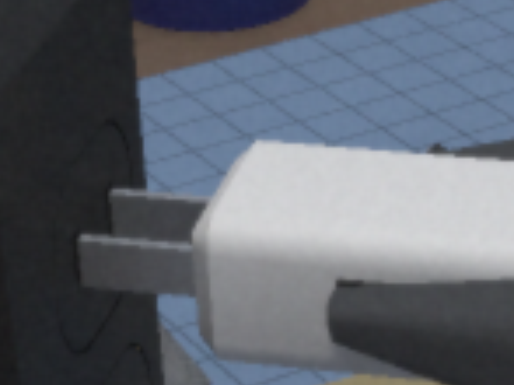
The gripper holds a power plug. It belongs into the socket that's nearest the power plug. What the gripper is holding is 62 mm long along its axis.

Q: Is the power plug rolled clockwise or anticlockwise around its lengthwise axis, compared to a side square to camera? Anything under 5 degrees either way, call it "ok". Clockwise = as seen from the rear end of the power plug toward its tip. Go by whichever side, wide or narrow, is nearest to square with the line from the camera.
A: Anticlockwise
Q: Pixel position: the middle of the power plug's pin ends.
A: (95, 236)
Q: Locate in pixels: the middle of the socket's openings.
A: (95, 237)
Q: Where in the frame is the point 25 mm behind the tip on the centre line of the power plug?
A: (291, 254)
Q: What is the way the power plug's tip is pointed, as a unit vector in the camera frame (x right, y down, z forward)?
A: [-0.98, -0.11, 0.17]
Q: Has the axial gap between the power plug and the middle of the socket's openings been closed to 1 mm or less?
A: Yes
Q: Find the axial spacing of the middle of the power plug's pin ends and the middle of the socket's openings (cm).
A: 0.0 cm
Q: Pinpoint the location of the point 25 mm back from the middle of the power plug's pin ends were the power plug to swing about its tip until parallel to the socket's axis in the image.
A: (291, 254)
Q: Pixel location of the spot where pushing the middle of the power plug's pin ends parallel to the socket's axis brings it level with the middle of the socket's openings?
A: (94, 236)
